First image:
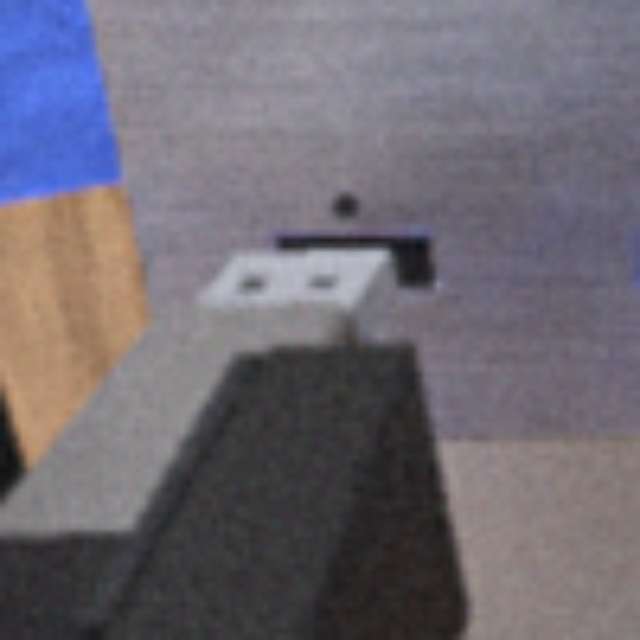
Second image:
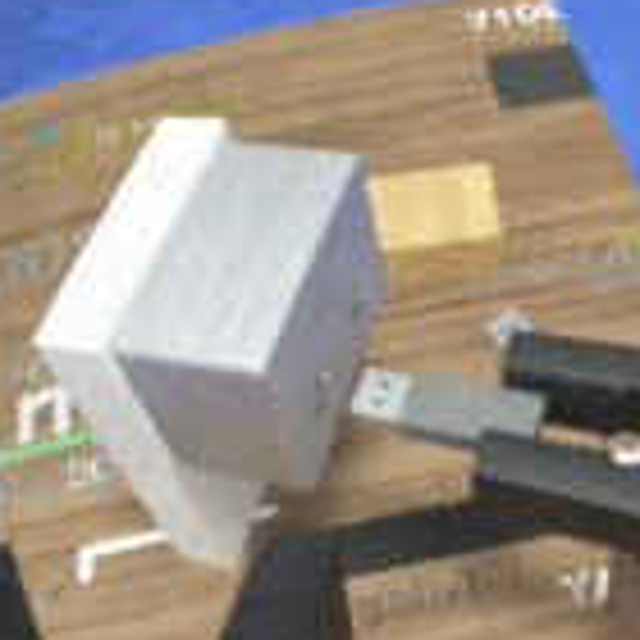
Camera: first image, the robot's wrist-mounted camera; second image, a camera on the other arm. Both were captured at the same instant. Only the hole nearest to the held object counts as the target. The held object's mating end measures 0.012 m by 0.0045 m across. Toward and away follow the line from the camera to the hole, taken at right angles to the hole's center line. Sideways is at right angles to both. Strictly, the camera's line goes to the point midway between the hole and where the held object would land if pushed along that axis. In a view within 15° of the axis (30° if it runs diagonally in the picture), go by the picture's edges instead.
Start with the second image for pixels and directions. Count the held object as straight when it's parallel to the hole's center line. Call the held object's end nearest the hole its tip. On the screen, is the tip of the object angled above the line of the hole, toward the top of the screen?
Yes
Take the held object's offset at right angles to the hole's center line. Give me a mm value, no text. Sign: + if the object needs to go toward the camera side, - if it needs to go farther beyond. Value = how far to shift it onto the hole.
-3.1
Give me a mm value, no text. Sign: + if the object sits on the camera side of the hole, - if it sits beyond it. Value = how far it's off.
3.1
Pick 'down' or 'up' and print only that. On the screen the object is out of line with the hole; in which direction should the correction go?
down
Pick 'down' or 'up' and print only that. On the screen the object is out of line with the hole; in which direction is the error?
up
